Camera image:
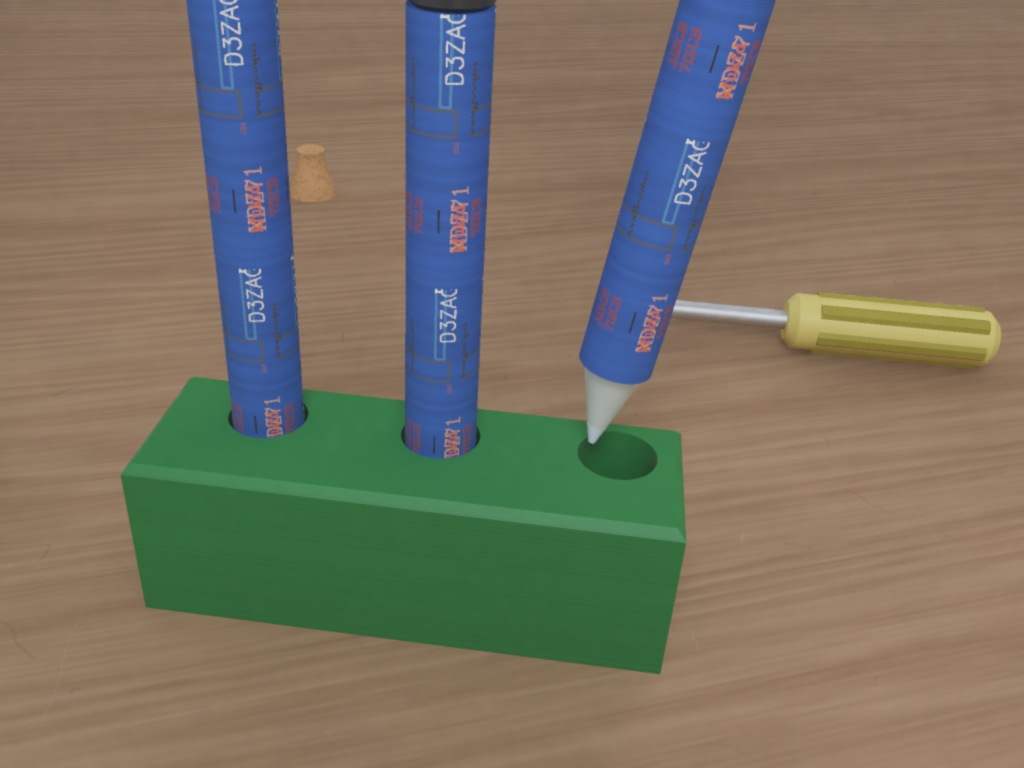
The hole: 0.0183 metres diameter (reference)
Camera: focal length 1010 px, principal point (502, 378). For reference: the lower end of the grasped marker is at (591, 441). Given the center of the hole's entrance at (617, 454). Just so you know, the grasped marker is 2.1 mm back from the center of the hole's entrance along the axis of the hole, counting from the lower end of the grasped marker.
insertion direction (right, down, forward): [-0.05, 0.84, 0.54]
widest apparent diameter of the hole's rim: 81 px
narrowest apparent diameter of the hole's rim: 47 px
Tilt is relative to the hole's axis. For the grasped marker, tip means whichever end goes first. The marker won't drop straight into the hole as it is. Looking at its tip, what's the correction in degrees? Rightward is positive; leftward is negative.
+8°
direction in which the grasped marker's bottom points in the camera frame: [-0.20, 0.83, 0.52]
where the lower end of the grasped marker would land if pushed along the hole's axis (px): (590, 448)
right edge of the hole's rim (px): (657, 460)
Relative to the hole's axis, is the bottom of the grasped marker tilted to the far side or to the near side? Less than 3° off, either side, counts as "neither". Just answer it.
neither
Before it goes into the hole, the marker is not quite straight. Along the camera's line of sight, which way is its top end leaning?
Away from the camera
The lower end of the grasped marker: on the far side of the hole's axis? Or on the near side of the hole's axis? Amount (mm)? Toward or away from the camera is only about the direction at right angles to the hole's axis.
far side, 1.0 mm
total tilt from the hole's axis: 9°
